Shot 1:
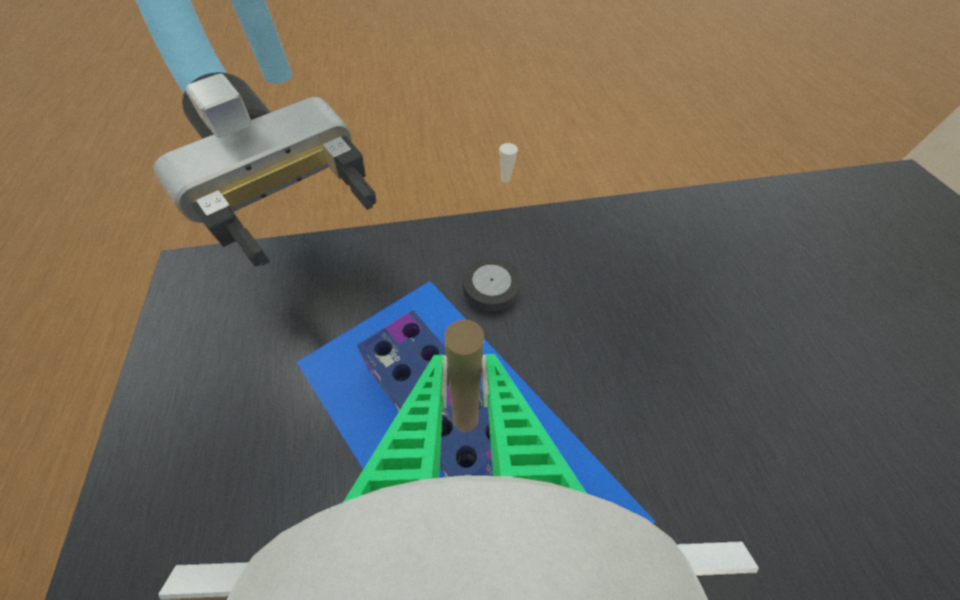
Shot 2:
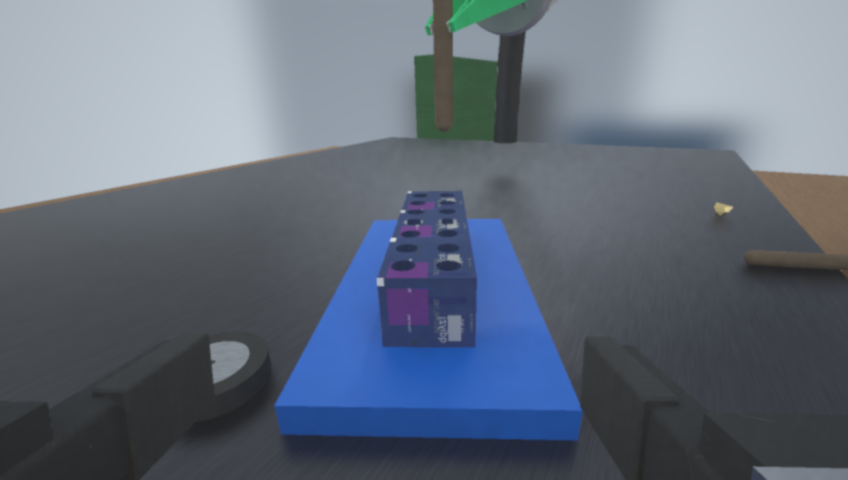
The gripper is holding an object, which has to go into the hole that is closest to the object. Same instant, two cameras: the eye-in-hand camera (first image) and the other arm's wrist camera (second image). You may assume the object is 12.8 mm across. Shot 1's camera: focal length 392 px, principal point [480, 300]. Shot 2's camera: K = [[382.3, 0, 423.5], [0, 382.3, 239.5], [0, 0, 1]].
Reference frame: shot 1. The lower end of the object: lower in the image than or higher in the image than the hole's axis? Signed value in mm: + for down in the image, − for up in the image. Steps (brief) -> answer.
Tip at [465, 422], hole at [466, 456]
Gap along the axis ≈ 60.3 mm
Pushed straight in, it lands at [466, 451]
Its miss has a component of 4.9 px up in the image
Scale that way ≈ 1.65 px/mm
Offset = 4.9 / 1.65 = 3.0 mm
So: -3.0

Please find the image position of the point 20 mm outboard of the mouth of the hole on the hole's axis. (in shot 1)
[466, 448]

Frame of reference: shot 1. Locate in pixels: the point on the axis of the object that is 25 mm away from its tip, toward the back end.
[465, 405]

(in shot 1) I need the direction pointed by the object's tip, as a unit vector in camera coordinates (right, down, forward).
[-0.03, 0.57, 0.82]

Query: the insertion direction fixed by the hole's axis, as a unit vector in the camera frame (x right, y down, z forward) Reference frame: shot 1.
[-0.03, 0.57, 0.82]

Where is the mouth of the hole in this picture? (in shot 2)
[447, 211]

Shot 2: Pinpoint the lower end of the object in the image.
[444, 131]

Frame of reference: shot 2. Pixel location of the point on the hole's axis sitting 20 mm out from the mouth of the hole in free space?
[447, 186]

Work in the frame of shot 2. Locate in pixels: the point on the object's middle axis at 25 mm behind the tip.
[443, 94]

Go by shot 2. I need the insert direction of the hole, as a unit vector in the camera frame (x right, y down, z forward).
[0.03, 0.93, 0.36]

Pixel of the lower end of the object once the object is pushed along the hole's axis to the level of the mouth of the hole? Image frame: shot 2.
[445, 212]

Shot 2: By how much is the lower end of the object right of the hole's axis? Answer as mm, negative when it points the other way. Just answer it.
-1.7
